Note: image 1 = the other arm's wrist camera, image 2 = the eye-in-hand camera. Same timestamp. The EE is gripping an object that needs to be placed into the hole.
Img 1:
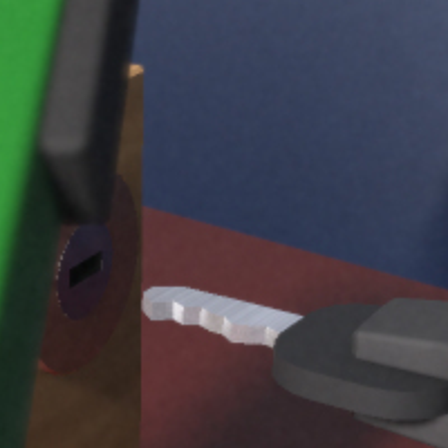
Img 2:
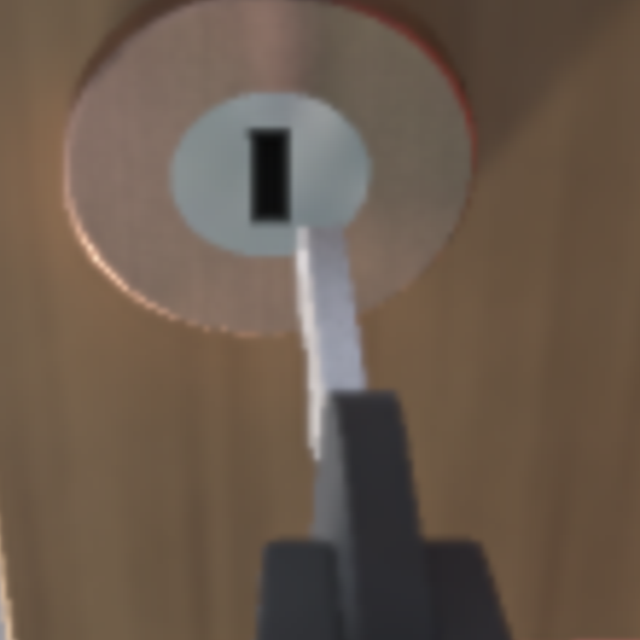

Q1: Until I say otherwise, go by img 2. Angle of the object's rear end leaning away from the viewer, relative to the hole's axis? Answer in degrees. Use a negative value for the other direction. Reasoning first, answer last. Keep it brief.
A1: If it were straight, the object would be seen about 37° from end-on
It's seen about 39° from end-on
Its rear end leans 39 - 37 = 2° away from the viewer, so its tip points toward the viewer
Answer: 2
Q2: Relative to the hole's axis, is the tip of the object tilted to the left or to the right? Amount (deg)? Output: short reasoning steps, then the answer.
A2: Tip at (317, 242)
30 mm back along its center line: (358, 593)
If it were straight, that would be at (350, 580)
The difference has a component of 7.3 px to the right
At about 18.79 px/mm, that's 7.3 / 18.79 = 0.4 mm
Its rear end leans asin(0.4 / 30) = 1° that way, so its tip points to the left
Answer: left, 1°
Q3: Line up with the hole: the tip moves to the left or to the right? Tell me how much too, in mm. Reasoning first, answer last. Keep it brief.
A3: Tip at (317, 242), hole at (269, 176)
Gap along the axis ≈ 9.0 mm
Pushed straight in, it lands at (309, 163)
Its miss has a component of 40.7 px to the right
Scale that way ≈ 14.82 px/mm
Offset = 40.7 / 14.82 = 2.7 mm
Answer: left, 2.7 mm
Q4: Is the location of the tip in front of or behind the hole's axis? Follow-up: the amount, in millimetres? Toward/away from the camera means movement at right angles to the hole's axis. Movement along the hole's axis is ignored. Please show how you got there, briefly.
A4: Img 2: tip at (317, 242), hole at (269, 176)
Img 1: tip at (147, 298), hole at (85, 269)
Let g be the gap along the axis, d the offset away from img 2's camera, and s the offset to the right in img 2
s ≈ 2.7 mm
In img 2 it looks 4.4 mm out along the axis: 0.57 g + 0.82 d - 0.01 s = 4.4
In img 1 it looks 8.8 mm out along the axis: 0.86 g - 0.44 d + 0.25 s = 8.8
Solving: g = 9.0 mm, d = -0.9 mm
Answer: in front, 0.9 mm
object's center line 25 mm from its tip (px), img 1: (316, 341)
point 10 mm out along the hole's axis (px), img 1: (150, 283)
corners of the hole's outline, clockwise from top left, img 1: (69, 269), (101, 250), (101, 269), (69, 289)
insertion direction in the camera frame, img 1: [-0.90, -0.10, 0.42]
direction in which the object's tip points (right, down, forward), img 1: [-0.89, -0.12, 0.45]
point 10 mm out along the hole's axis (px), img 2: (276, 266)
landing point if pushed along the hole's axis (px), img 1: (89, 285)
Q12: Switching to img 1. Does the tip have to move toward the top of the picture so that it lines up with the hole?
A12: yes
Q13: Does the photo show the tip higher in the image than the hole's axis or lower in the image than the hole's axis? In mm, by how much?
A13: lower, 2.0 mm
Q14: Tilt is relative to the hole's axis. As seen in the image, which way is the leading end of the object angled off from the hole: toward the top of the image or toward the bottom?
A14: top
